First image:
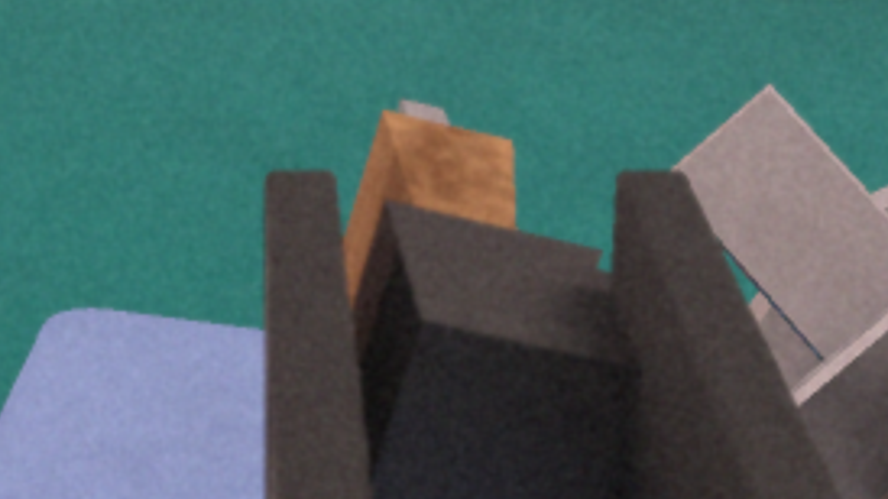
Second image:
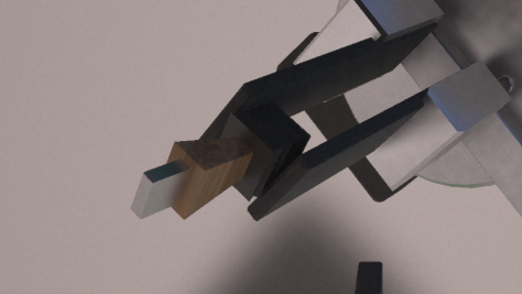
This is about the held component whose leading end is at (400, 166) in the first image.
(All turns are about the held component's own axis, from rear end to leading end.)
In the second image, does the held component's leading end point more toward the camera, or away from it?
Toward

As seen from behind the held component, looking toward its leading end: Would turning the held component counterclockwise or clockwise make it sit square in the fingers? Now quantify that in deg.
15 degrees counterclockwise

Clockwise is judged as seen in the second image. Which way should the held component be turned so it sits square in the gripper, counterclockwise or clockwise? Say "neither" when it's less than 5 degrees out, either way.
Clockwise
